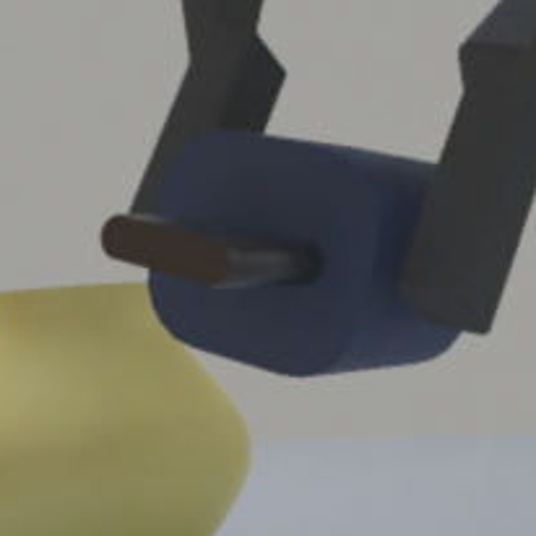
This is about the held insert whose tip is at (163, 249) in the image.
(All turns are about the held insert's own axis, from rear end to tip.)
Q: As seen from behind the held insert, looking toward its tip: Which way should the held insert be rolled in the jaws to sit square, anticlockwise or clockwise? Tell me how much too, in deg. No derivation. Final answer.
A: 3° clockwise
